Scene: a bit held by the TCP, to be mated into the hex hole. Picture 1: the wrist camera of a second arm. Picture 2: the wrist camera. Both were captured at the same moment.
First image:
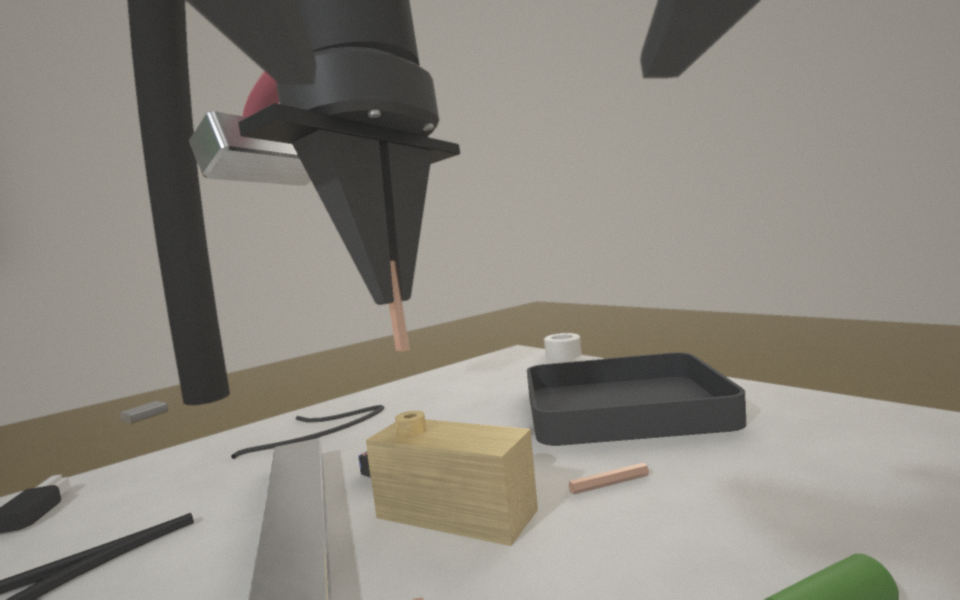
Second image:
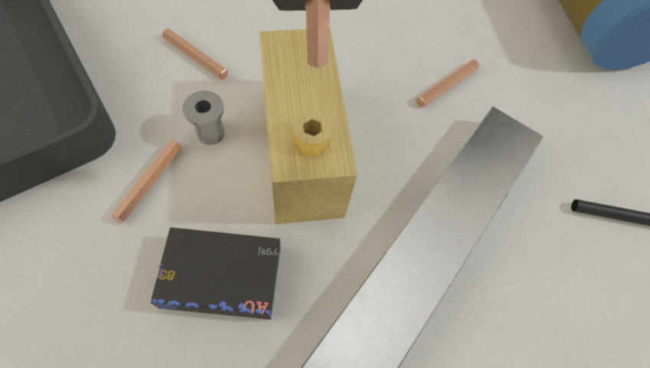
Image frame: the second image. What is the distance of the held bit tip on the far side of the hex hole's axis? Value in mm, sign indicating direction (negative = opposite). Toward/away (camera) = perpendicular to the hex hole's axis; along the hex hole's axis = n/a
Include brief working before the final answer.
The second image: lower end at (317, 60), hex hole at (312, 126)
The first image: lower end at (403, 350), hex hole at (409, 415)
Let g be the gap along the axis, d the offset away from the second image's camera, and s the offset to the right in the second image
s ≈ -0.1 mm
In the second image it looks 18.3 mm out along the axis: 0.57 g + 0.82 d = 18.3
In the first image it looks 29.3 mm out along the axis: 0.95 g - 0.24 d - 0.21 s = 29.3
Solving: g = 31.0 mm, d = 0.8 mm
Answer: 0.8

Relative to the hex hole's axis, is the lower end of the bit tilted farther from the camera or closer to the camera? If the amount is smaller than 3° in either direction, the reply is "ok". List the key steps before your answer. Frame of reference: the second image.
If it were straight, the bit would be seen about 43° from end-on
It's seen about 37° from end-on
Its top leans 43 - 37 = 6° closer to the camera, so its lower end points farther from the camera
Answer: farther

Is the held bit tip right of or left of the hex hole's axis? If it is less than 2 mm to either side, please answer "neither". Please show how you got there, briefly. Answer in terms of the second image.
Lower end at (317, 60), hex hole at (312, 126)
Gap along the axis ≈ 31.1 mm
Pushed straight in, it lands at (312, 124)
Its miss has a component of 0.4 px left
Scale that way ≈ 2.94 px/mm
Offset = 0.4 / 2.94 = 0.1 mm
Answer: neither

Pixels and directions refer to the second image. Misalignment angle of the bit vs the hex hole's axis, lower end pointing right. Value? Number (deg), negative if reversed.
3
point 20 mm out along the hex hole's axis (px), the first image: (404, 373)
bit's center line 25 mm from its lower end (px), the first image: (394, 295)
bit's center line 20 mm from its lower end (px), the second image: (317, 6)
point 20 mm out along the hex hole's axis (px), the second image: (315, 88)
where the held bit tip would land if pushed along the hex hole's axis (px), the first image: (411, 415)
